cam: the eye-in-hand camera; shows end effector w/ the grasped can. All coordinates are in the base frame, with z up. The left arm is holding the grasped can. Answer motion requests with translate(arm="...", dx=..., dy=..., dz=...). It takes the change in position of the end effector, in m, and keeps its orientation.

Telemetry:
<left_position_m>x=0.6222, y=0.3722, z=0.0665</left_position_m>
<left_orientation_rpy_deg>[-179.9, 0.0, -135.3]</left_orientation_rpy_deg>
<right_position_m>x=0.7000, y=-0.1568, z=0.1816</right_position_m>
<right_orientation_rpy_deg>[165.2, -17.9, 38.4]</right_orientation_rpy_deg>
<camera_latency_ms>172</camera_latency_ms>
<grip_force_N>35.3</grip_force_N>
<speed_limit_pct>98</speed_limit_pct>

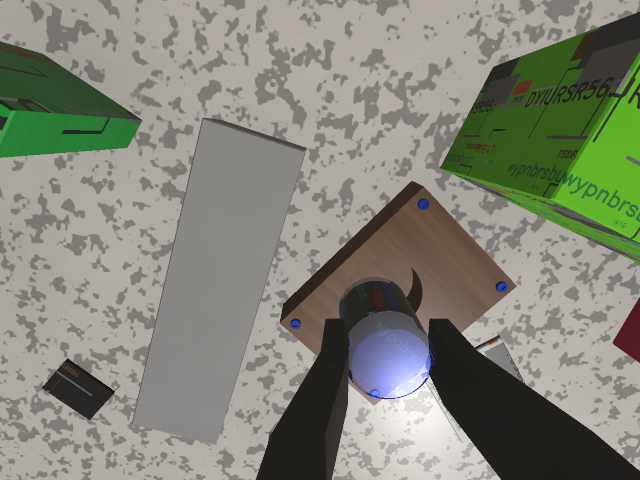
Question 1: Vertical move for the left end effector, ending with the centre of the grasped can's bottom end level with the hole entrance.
translate(arm="left", dx=0.0000, dy=0.0000, dz=-0.0105)

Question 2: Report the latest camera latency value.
172 ms
